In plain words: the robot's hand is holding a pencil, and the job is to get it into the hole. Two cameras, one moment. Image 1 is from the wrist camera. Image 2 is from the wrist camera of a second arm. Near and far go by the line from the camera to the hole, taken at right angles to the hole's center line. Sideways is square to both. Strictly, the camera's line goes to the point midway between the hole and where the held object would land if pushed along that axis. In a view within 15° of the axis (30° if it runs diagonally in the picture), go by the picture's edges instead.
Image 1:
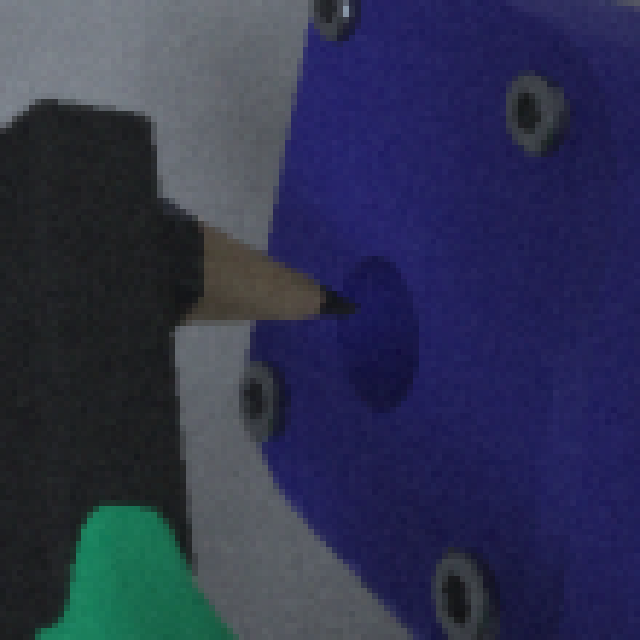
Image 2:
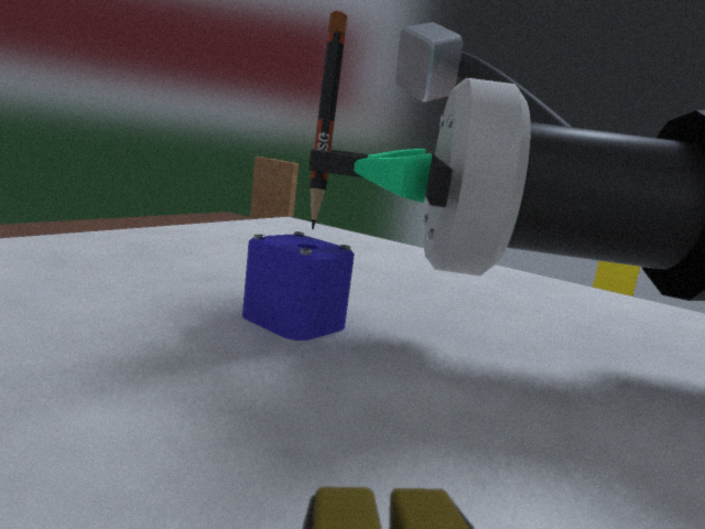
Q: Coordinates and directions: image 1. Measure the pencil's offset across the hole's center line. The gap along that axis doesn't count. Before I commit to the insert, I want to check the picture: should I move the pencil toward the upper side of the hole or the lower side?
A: Move it toward the lower side in the picture.

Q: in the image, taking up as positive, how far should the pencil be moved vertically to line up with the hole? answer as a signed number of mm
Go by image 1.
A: -1.2 mm

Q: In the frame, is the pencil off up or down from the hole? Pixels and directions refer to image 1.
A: up

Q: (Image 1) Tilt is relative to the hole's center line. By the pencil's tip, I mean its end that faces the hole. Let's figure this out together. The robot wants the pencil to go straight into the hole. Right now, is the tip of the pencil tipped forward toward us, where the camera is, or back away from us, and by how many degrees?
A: Back away from us, 9 degrees.

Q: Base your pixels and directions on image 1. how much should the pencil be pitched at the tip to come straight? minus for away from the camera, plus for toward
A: +9°

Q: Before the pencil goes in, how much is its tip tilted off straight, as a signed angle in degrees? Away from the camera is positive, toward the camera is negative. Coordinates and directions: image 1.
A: +9°

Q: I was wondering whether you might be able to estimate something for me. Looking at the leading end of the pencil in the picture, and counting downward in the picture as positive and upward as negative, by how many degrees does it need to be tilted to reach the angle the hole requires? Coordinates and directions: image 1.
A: -3°

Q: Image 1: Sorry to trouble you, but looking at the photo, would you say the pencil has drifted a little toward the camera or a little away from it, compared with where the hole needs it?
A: toward

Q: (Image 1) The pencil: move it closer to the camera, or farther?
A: Farther

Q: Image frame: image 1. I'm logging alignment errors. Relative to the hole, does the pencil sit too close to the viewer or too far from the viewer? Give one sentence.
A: It sits too close to the viewer.
